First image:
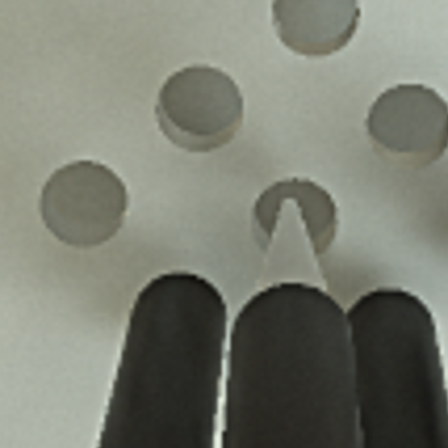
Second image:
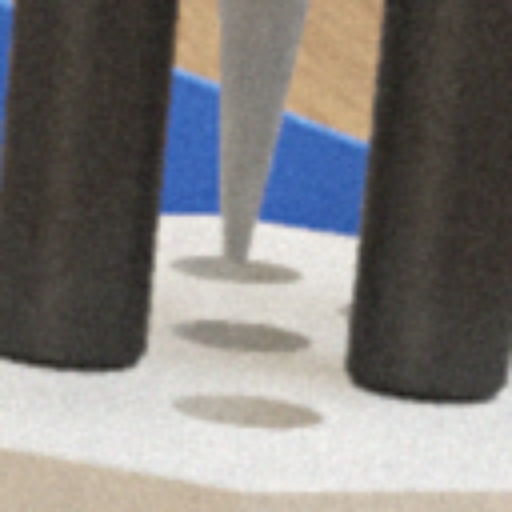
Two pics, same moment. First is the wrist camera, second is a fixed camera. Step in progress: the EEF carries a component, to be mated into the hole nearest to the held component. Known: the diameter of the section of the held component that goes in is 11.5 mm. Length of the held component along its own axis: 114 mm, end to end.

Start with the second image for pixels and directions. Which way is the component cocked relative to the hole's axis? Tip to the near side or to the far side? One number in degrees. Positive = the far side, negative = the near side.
-1
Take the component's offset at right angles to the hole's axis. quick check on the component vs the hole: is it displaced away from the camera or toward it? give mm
away from the camera, 5 mm
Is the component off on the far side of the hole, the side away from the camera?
Yes
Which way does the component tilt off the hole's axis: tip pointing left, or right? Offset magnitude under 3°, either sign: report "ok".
ok
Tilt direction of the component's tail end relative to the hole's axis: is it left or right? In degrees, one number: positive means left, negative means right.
-1
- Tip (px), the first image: x=289, y=206
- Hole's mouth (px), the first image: x=294, y=221
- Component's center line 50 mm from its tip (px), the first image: x=291, y=402
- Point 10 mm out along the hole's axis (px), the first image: x=294, y=252
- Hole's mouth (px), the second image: x=241, y=336
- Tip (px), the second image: x=234, y=260
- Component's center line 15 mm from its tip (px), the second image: x=253, y=93
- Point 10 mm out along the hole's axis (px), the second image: x=252, y=225
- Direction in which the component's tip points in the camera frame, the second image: [-0.10, 0.95, 0.30]
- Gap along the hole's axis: 6 mm
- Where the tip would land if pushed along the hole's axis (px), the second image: x=227, y=324
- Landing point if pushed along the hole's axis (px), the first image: x=290, y=189
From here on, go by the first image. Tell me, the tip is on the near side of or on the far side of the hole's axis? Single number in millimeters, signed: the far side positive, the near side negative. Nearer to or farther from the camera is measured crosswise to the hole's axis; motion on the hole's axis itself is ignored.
-5
